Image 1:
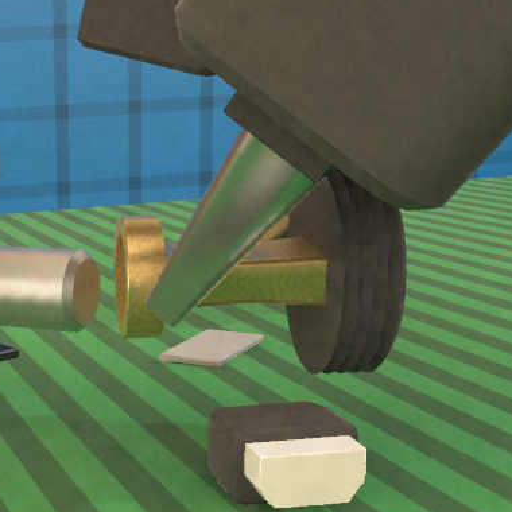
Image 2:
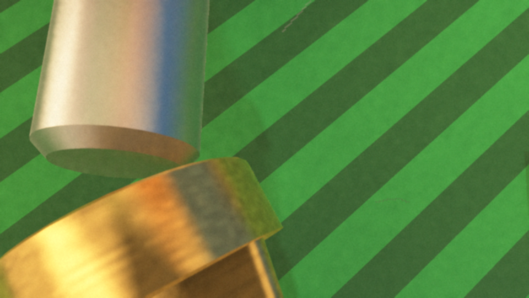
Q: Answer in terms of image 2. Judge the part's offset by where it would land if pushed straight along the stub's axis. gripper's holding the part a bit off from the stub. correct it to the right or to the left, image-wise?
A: to the left

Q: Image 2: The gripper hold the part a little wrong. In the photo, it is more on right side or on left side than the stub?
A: Right side

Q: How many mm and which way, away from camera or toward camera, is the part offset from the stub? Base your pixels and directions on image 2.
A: 4.1 mm toward the camera.

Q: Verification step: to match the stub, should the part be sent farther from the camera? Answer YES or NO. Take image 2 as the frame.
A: YES

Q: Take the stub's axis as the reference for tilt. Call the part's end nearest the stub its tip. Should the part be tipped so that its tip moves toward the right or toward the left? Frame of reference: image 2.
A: Its tip should move toward the right.

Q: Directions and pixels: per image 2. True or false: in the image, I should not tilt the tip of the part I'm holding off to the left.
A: True

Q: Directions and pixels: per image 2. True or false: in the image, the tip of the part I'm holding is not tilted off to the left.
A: False
